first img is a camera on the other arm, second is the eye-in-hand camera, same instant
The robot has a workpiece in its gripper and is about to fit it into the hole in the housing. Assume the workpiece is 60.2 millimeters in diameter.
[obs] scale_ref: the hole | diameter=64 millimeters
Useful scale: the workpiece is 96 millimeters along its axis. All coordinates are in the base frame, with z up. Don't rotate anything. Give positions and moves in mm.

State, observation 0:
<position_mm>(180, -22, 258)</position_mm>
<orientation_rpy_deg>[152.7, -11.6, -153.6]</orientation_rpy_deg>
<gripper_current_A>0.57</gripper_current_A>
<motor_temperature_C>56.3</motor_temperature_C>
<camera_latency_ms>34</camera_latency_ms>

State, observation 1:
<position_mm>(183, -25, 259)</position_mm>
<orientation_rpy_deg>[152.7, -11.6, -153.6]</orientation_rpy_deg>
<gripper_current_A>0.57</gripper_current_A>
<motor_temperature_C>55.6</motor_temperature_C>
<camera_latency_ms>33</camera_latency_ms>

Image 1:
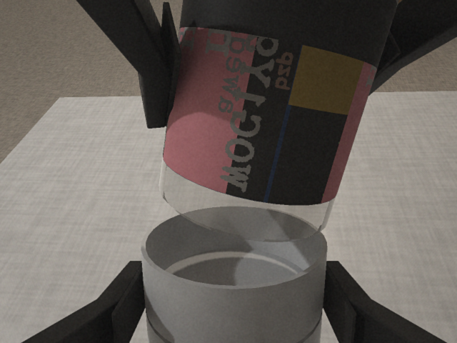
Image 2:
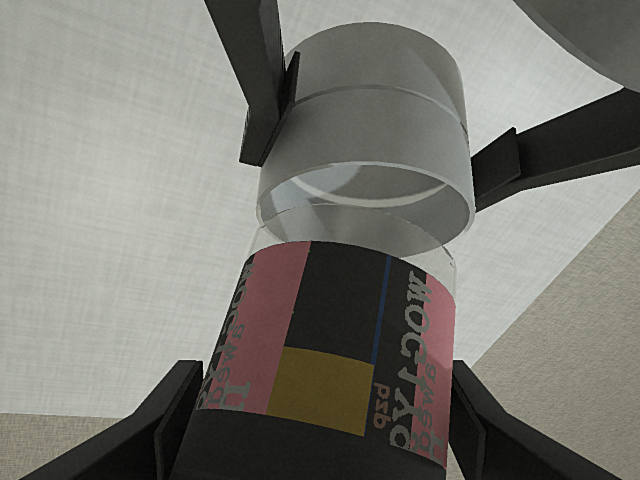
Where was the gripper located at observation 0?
(180, -22, 258)
